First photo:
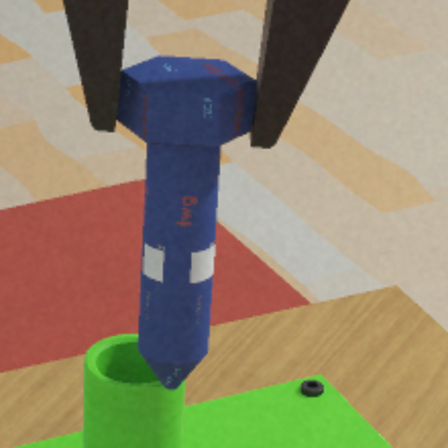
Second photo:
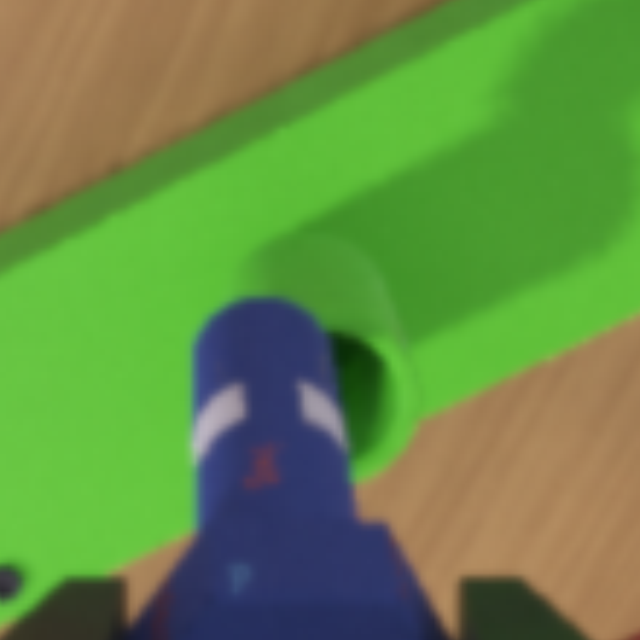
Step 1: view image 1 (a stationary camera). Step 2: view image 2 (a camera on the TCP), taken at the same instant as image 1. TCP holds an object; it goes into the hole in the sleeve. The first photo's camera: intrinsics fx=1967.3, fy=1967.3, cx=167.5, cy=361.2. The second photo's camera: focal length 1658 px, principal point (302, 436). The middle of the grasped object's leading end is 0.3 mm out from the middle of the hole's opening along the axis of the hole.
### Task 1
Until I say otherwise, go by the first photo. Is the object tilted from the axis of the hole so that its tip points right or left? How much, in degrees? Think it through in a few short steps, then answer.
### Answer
Tip at (170, 386)
50 mm back along its center line: (184, 141)
If it were straight, that would be at (181, 154)
The difference has a component of 2.8 px right
At about 5.51 px/mm, that's 2.8 / 5.51 = 0.5 mm
Its back end leans asin(0.5 / 50) = 1° that way, so its tip points left
Answer: left, 1°
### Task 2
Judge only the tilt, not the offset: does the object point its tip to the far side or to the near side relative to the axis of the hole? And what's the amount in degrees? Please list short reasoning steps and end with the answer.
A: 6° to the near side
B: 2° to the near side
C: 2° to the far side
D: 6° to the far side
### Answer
If it were straight, the object would be seen about 57° from end-on
It's seen about 63° from end-on
Its back end leans 63 - 57 = 6° to the far side, so its tip points to the near side
Answer: A
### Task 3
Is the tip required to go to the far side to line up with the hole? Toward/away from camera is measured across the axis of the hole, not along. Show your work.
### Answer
The first photo: tip at (170, 386), hole at (135, 359)
The second photo: tip at (257, 320), hole at (326, 404)
Let g be the gap along the axis, d the offset away from the first photo's camera, and s the offset to the right in the first photo
s ≈ 7.2 mm
In the first photo it looks -5.0 mm out along the axis: 0.84 g + 0.54 d - 0.01 s = -5.0
In the second photo it looks -9.9 mm out along the axis: 0.4 g + 0.9 d - 0.2 s = -9.9
Solving: g = 0.2 mm, d = -9.5 mm
Answer: yes
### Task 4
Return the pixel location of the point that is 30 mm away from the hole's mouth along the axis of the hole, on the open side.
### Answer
(139, 226)
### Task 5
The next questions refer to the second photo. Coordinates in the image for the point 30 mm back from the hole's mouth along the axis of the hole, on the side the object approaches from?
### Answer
(357, 534)
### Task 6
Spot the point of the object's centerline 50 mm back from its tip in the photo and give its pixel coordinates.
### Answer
(286, 613)
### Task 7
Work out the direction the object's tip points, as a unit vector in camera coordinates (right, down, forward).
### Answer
[-0.07, -0.51, 0.86]
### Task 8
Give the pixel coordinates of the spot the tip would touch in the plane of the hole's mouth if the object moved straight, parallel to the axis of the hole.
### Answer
(257, 319)
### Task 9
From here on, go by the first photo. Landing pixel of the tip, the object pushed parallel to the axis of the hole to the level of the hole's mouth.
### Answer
(170, 387)
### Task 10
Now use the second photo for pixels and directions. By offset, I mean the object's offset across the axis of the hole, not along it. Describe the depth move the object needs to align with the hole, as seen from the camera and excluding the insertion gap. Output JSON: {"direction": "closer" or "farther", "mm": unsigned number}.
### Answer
{"direction": "farther", "mm": 10.8}
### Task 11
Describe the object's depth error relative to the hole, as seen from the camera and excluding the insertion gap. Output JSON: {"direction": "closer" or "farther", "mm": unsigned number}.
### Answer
{"direction": "closer", "mm": 10.8}
